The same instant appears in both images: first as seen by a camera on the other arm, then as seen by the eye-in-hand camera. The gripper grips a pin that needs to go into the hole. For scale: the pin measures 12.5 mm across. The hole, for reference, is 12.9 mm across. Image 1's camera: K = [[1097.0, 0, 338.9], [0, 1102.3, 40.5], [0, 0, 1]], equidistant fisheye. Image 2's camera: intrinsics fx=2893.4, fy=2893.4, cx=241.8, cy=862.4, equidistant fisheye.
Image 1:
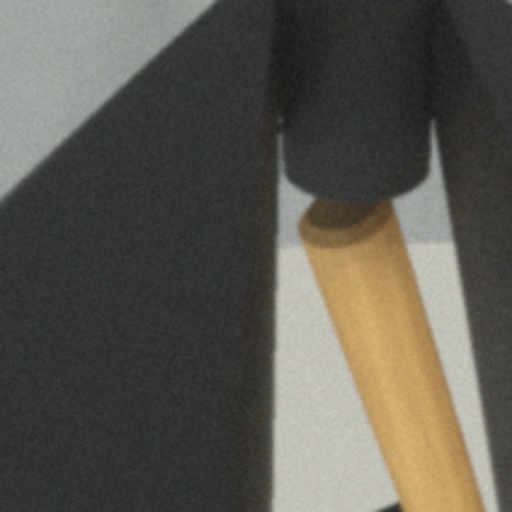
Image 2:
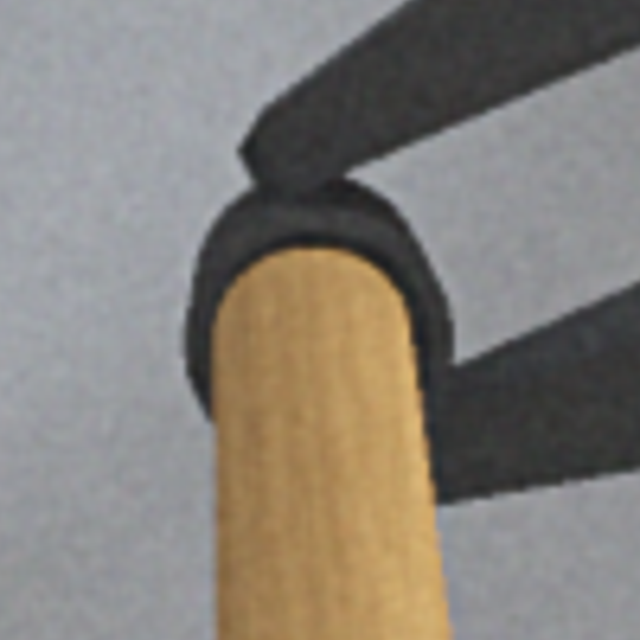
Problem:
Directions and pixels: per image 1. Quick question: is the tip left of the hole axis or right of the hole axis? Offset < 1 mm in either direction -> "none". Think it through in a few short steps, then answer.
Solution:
Tip at [342, 206], hole at [356, 169]
Gap along the axis ≈ 5.1 mm
Pushed straight in, it lands at [342, 170]
Its miss has a component of 14.7 px left
Scale that way ≈ 8.18 px/mm
Offset = 14.7 / 8.18 = 1.8 mm
So: left
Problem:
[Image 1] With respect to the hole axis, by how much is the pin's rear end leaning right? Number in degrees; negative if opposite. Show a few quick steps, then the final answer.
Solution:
Tip at [342, 206]
50 mm back along its center line: [428, 460]
If it were straight, that would be at [343, 497]
The difference has a component of 85.1 px right
At about 6.68 px/mm, that's 85.1 / 6.68 = 12.7 mm
Its rear end leans asin(12.7 / 50) = 15° that way, so its tip points left
So: 15
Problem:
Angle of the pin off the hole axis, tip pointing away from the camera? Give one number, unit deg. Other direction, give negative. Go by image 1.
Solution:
-7
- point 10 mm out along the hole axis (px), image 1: [356, 239]
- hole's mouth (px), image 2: [318, 343]
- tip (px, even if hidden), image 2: [311, 328]
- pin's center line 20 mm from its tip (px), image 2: [320, 466]
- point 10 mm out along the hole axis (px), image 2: [322, 365]
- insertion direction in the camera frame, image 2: [0.01, -0.31, 0.95]
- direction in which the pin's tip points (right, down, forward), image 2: [-0.01, -0.57, 0.82]
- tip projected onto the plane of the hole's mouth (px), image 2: [309, 317]
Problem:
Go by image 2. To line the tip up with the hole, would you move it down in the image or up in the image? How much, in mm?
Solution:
1.7 mm down
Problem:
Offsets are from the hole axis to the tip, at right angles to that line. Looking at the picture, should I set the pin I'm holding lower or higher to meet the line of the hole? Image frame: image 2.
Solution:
lower
